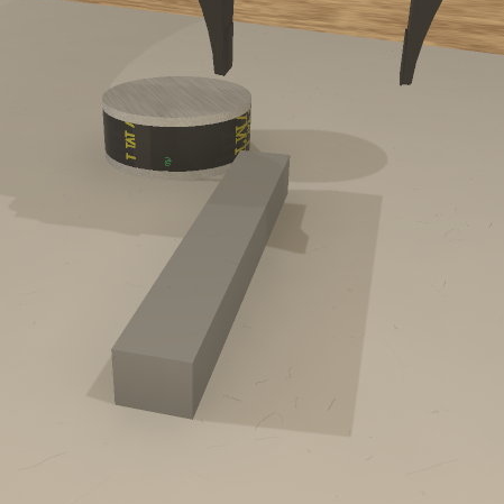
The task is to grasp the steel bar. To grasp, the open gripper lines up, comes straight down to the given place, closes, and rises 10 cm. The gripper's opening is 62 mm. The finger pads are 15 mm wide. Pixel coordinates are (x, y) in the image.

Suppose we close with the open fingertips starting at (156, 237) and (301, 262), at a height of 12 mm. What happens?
It's held firmly, and lifts cleanly.
